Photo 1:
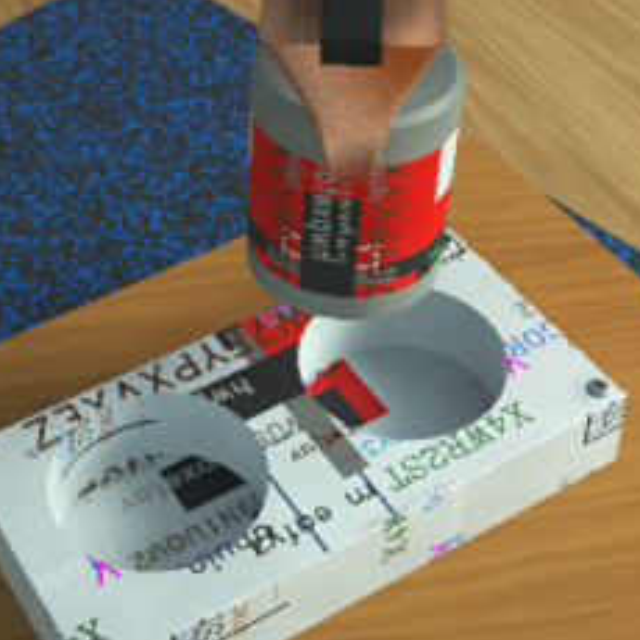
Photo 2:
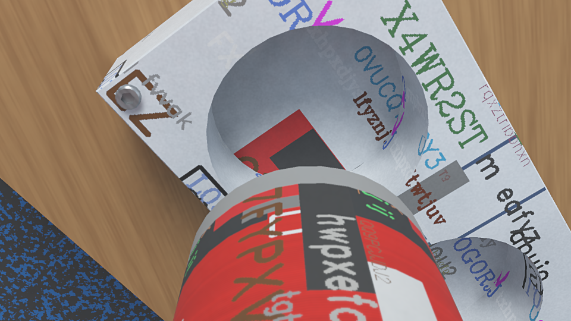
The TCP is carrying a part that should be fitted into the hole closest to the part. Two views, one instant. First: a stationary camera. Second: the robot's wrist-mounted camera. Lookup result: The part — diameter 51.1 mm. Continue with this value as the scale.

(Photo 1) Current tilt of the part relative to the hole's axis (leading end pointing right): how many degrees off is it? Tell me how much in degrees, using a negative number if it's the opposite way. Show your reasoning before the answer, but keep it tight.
Leading end at [342, 258]
20 mm back along its center line: [347, 199]
If it were straight, that would be at [343, 202]
The difference has a component of 4.0 px right
At about 3.93 px/mm, that's 4.0 / 3.93 = 1.0 mm
Its rear end leans asin(1.0 / 20) = 3° that way, so its leading end points left
Answer: -3

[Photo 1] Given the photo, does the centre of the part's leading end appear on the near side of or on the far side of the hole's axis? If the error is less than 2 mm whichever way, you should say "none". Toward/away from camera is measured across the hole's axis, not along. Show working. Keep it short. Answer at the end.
Photo 1: leading end at [342, 258], hole at [402, 358]
Photo 2: leading end at [308, 268], hole at [318, 136]
Let g be the gap along the axis, d the offset away from photo 1's camera, and s the offset to the right in photo 1
s ≈ -16.9 mm
In photo 1 it looks 24.9 mm out along the axis: 0.68 g + 0.74 d + 0.02 s = 24.9
In photo 2 it looks -10.4 mm across the axis (right is positive): -0.95 d + 0.3 s = -10.4
Solving: g = 31.0 mm, d = 5.6 mm
Answer: far side

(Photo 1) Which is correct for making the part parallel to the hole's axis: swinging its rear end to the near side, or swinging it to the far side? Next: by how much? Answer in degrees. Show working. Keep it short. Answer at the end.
If it were straight, the part would be seen about 46° from end-on
It's seen about 49° from end-on
Its rear end leans 49 - 46 = 3° to the far side, so its leading end points to the near side
Answer: near side, 3°

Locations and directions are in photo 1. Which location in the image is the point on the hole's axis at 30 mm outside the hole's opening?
[406, 279]

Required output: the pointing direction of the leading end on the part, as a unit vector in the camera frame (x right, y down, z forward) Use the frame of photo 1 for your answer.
[-0.01, 0.81, 0.59]

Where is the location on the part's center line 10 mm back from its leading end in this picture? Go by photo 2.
[310, 297]

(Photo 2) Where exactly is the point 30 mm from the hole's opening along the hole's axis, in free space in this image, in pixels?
[337, 198]

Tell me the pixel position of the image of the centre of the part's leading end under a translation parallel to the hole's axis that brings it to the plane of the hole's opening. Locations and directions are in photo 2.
[295, 194]

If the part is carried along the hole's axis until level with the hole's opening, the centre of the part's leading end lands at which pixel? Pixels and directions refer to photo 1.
[341, 340]
